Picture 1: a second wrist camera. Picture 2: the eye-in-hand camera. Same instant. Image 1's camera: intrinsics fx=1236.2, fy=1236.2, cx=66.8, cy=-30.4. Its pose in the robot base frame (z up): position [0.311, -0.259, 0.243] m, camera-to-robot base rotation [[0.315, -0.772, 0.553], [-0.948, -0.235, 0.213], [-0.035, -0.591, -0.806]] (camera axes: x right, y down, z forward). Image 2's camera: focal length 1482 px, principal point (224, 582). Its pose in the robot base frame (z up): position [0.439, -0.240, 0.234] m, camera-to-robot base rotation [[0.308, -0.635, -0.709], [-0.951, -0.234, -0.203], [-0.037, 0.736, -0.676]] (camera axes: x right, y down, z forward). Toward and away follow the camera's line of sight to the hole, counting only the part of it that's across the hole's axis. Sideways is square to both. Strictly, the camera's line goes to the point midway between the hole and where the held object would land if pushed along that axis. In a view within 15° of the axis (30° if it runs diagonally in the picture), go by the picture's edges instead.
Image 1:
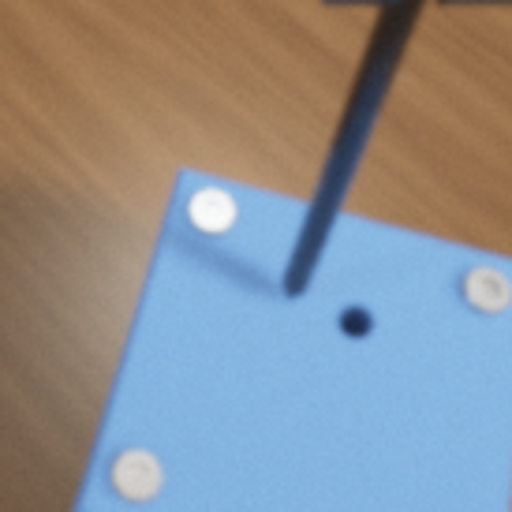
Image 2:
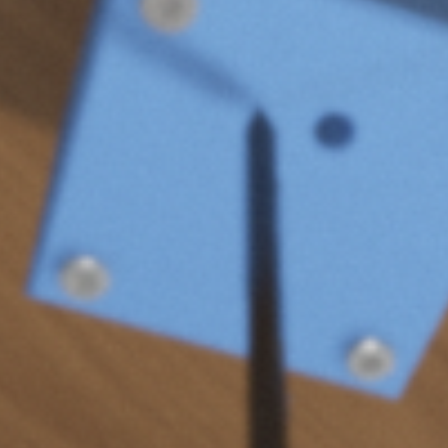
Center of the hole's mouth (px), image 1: (355, 320)
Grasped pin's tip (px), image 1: (289, 298)
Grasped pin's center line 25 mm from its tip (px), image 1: (326, 203)
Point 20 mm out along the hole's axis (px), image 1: (385, 248)
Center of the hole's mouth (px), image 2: (333, 132)
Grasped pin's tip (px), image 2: (259, 107)
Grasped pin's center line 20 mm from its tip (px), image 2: (262, 227)
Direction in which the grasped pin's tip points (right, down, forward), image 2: [0.00, -0.74, 0.68]
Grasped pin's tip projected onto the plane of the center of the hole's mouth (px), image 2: (259, 106)
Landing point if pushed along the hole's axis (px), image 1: (289, 299)
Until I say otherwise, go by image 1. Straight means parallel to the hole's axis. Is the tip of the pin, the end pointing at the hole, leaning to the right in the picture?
No
